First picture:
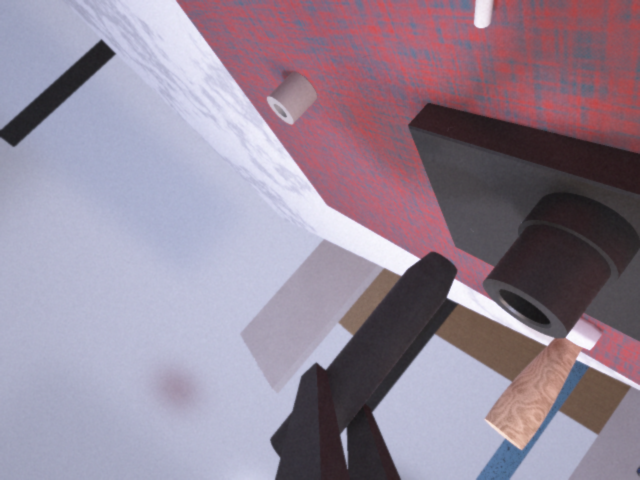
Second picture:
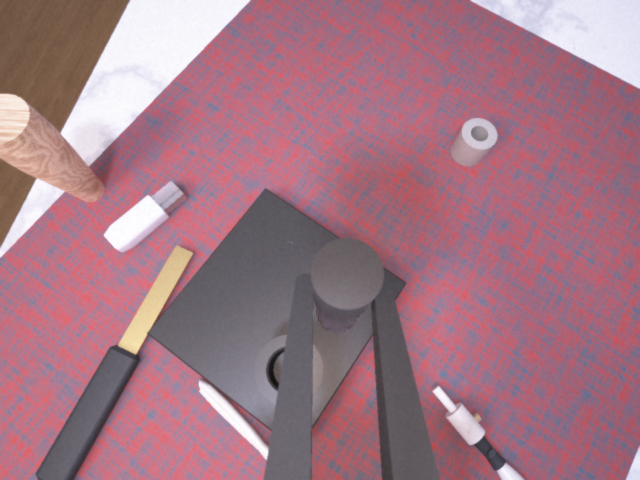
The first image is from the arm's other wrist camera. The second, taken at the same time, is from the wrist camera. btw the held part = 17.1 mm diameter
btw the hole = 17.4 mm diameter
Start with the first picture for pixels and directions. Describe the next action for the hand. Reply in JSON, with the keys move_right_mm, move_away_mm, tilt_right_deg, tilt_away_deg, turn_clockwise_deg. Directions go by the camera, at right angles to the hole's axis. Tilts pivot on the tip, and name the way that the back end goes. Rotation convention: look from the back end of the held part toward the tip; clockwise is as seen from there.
{"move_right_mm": 29.0, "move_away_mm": -8.3, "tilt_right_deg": -1, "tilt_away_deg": 0, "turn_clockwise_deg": 0}
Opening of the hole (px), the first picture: (522, 308)
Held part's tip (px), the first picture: (443, 261)
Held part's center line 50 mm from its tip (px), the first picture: (356, 371)
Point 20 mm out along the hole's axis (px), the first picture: (485, 357)
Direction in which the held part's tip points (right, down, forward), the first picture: [0.65, -0.75, 0.15]
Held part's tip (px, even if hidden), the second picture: (336, 314)
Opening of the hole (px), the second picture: (288, 369)
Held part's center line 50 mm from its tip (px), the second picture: (341, 296)
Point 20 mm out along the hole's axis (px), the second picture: (285, 370)
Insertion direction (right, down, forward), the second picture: [-0.02, 0.30, 0.95]
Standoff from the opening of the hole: 0.2 mm
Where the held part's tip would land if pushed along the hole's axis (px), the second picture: (336, 314)
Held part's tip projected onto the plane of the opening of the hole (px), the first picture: (444, 261)
